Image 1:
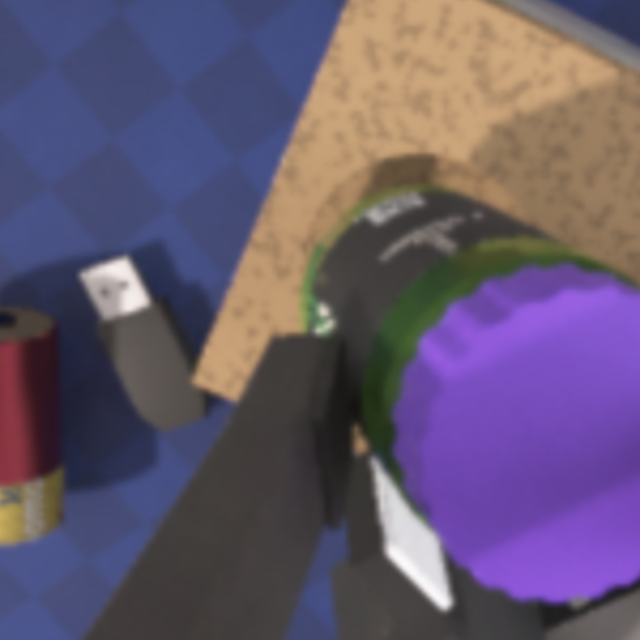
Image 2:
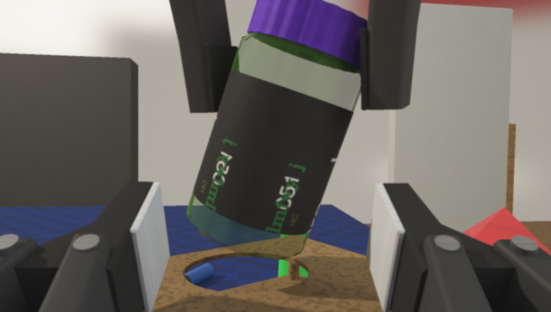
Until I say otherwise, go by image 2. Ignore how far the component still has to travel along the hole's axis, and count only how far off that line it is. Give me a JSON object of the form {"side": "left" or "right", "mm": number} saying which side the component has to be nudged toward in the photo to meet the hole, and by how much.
{"side": "right", "mm": 0.9}

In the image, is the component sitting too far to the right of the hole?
No

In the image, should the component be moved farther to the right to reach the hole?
Yes

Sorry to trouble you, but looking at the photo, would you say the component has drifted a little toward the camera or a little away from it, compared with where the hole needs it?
toward

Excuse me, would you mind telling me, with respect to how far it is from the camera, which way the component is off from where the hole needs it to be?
Too near the camera

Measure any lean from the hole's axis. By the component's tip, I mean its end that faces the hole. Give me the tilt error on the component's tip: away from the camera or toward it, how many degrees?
Away from the camera, 8°

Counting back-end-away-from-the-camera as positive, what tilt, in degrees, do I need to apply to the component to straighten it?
8 degrees

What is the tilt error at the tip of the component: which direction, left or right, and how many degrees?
Left, 18°

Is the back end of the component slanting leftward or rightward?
It slants rightward.
